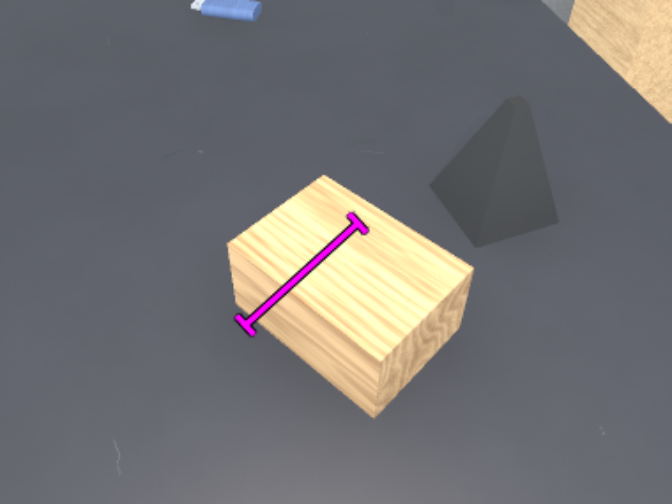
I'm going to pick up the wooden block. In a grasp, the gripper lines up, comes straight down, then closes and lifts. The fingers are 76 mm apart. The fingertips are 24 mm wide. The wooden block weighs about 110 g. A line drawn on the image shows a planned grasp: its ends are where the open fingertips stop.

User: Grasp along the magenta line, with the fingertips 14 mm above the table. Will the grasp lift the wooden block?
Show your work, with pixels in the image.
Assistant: Open fingertips: (245, 325) and (357, 223)
Way in: clear.
The fingers overlap it by 26 mm from their tips.
Width at the pads: 58 mm
Once gripped, the pads press on it head-on.
Weight: about 110 g
Center of mass: (346, 287), 23 mm horizontally from the middle of where it's gripped
The pads can hold that.
Answer: Yes.
